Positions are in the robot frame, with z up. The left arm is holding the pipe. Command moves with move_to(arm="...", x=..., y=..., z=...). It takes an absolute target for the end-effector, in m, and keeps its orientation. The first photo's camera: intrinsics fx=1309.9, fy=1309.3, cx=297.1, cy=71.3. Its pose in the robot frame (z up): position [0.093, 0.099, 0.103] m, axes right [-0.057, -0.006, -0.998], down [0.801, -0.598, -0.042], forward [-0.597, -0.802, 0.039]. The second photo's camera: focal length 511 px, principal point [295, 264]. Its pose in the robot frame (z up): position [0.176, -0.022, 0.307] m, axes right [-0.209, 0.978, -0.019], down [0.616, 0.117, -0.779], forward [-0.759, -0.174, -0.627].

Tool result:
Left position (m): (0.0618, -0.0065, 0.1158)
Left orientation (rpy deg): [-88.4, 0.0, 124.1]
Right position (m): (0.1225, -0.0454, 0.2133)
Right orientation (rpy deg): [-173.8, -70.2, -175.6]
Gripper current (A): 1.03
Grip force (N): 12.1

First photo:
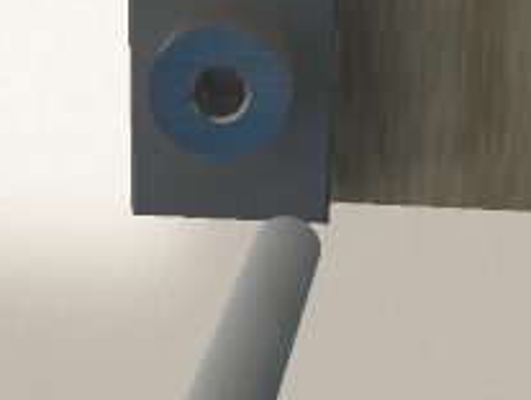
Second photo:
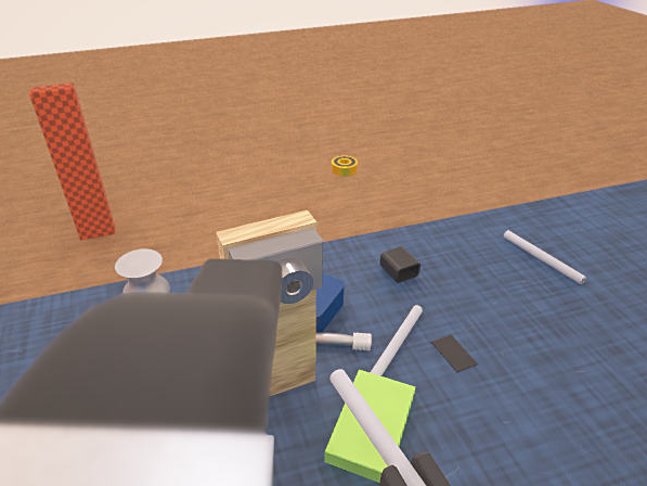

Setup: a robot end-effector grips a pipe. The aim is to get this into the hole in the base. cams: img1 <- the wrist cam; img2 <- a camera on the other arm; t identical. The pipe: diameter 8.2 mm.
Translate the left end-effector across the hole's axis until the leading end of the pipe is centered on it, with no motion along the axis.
move_to(arm="left", x=0.0622, y=-0.0071, z=0.1297)
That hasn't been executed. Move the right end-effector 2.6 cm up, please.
move_to(arm="right", x=0.1225, y=-0.0454, z=0.2393)
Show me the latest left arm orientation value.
[-88.4, 0.0, 124.1]
